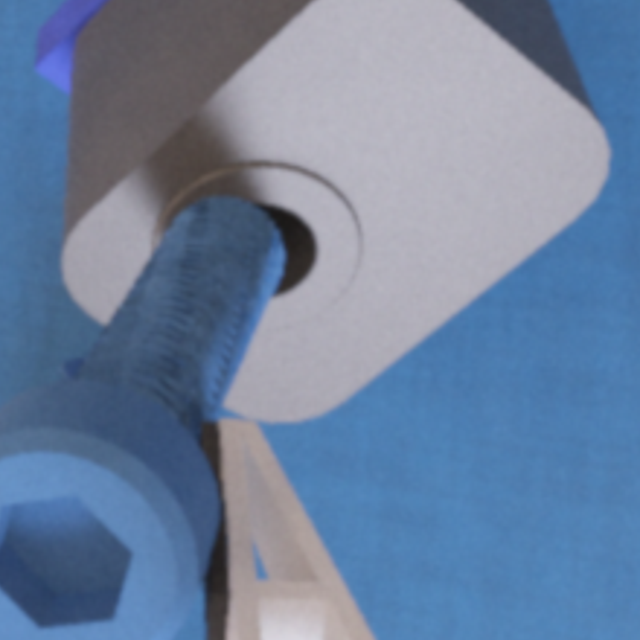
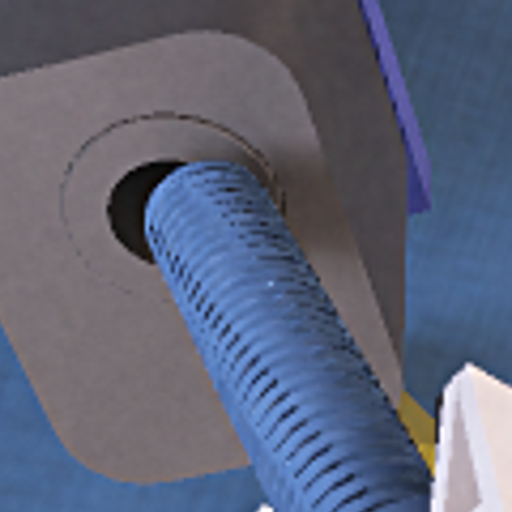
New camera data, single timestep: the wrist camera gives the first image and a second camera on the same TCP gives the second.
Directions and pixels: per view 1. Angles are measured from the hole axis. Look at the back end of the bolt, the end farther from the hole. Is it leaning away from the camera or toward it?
Toward it
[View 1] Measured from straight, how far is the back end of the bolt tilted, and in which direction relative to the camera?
18°, toward the camera
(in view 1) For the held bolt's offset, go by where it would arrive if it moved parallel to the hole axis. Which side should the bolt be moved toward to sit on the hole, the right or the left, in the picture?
right
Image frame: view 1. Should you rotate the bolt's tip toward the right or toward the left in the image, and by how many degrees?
Toward the left, 11°
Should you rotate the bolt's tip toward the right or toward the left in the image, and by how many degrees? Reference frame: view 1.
Toward the left, 11°
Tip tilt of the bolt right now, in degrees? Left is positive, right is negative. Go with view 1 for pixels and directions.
-11°
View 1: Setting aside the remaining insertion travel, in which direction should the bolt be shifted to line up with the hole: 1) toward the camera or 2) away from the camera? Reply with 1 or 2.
2
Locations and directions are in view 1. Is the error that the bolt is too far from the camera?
No
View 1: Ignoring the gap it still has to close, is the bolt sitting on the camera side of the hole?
Yes
